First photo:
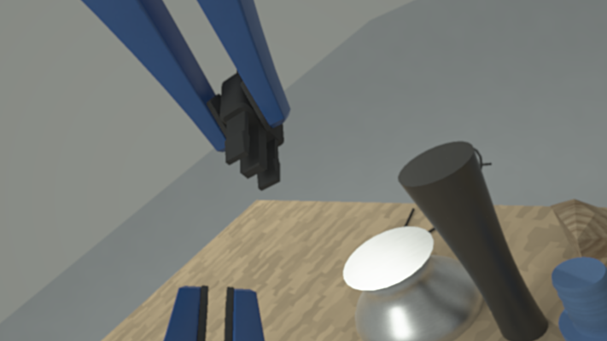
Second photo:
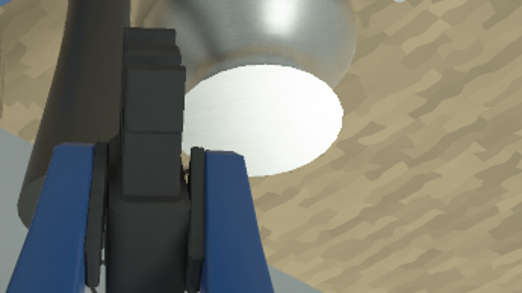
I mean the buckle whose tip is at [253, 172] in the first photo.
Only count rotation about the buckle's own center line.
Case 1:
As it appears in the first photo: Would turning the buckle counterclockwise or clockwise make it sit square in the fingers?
clockwise
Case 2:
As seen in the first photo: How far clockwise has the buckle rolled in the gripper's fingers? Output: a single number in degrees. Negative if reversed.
-4
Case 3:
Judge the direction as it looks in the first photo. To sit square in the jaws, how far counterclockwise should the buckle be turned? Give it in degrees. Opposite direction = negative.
-4
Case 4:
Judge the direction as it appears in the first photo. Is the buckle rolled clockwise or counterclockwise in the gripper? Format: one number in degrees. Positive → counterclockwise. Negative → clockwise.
+4
